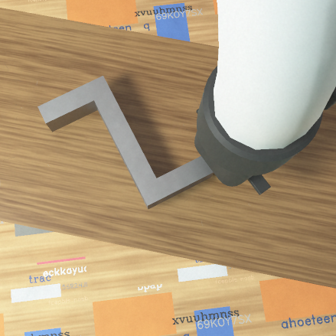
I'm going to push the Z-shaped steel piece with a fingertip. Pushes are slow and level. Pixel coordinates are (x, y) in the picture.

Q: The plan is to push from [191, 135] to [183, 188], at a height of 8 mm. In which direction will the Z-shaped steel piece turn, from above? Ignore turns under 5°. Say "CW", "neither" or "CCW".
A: CW
